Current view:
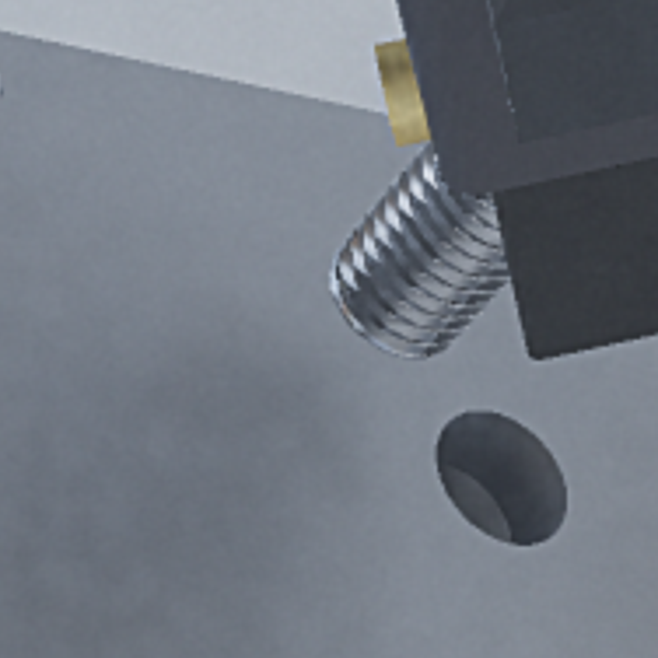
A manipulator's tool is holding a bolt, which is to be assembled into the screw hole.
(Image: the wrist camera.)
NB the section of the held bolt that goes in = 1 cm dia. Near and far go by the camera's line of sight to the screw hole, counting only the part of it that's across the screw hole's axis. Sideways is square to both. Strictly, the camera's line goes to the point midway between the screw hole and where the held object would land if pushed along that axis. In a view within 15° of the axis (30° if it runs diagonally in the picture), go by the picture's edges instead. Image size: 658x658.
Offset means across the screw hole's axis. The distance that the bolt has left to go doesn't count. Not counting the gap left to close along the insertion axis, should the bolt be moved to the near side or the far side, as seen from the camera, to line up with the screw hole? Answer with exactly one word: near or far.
far
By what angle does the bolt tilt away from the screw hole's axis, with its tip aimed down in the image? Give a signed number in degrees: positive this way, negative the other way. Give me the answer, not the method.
1.5
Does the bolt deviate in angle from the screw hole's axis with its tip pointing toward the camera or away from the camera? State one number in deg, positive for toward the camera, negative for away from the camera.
-1.8
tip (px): [392, 298]
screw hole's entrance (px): [502, 477]
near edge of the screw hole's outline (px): [464, 517]
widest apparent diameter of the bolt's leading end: 146 px
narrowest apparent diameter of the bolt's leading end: 102 px
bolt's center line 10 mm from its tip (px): [465, 216]
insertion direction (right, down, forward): [-0.57, 0.46, 0.68]
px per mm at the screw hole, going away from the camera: 10.1
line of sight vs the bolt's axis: 44.7 degrees
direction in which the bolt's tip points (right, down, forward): [-0.54, 0.46, 0.70]
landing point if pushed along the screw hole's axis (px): [331, 361]
